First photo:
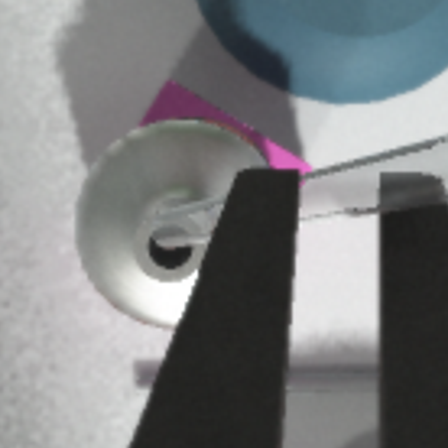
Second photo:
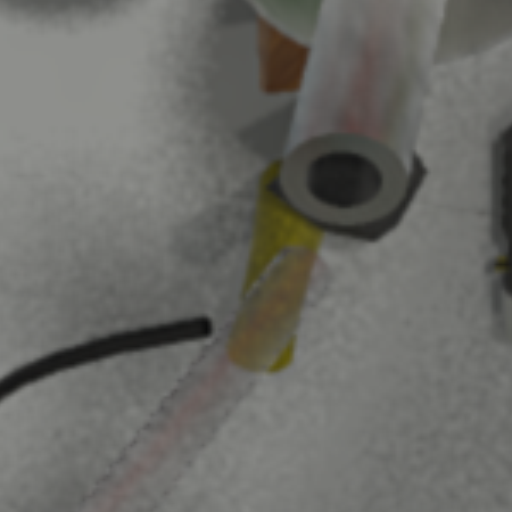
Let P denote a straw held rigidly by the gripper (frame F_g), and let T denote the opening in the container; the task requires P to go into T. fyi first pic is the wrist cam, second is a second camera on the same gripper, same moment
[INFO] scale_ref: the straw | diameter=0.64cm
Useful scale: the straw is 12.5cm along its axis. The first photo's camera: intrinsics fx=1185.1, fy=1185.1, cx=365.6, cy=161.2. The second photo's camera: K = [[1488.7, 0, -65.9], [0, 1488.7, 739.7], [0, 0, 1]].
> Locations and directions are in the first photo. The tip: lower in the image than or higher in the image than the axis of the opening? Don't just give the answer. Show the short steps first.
Tip at [169, 229], opening at [170, 246]
Gap along the axis ≈ 8.8 mm
Pushed straight in, it lands at [172, 224]
Its miss has a component of 22.8 px toward the top of the picture
Scale that way ≈ 5.7 px/mm
Offset = 22.8 / 5.7 = 4.0 mm
Answer: Higher
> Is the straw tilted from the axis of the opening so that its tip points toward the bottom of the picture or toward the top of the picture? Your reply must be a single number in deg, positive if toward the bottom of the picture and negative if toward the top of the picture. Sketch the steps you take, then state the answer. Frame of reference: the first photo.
Tip at [169, 229]
50 mm back along its center line: [280, 204]
If it were straight, that would be at [145, 268]
The difference has a component of 59.5 px toward the top of the picture
At about 7.82 px/mm, that's 59.5 / 7.82 = 7.6 mm
Its back end leans asin(7.6 / 50) = 9° that way, so its tip points toward the bottom of the picture
Answer: +9
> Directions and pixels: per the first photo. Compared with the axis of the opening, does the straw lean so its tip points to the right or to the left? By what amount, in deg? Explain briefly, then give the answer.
Tip at [169, 229]
50 mm back along its center line: [280, 204]
If it were straight, that would be at [145, 268]
The difference has a component of 135.2 px to the right
At about 7.91 px/mm, that's 135.2 / 7.91 = 17.1 mm
Its back end leans asin(17.1 / 50) = 20° that way, so its tip points to the left
Answer: Left, 20°
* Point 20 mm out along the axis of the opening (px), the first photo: [162, 261]
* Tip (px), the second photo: [305, 269]
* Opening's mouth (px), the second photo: [343, 180]
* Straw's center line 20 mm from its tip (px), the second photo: [195, 409]
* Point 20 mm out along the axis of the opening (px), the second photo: [306, 339]
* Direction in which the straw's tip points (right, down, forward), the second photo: [0.60, -0.77, 0.22]
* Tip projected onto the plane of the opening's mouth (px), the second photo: [321, 203]
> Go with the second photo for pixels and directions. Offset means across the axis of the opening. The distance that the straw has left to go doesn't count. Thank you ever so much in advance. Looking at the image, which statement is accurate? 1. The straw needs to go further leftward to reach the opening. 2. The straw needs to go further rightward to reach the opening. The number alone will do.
2
